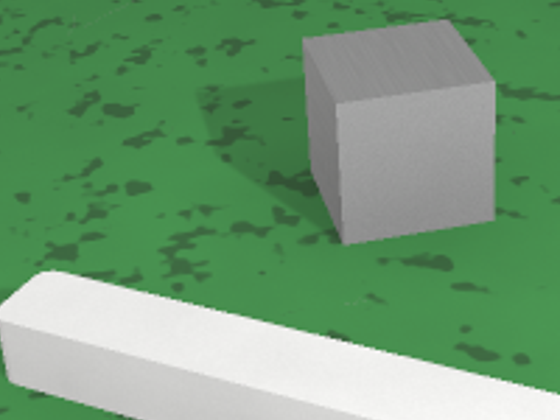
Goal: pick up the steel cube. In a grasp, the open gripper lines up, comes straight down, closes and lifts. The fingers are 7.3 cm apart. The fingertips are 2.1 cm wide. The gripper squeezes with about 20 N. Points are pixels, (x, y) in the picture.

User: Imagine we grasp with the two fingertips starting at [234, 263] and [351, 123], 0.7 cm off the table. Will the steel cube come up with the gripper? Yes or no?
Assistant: No
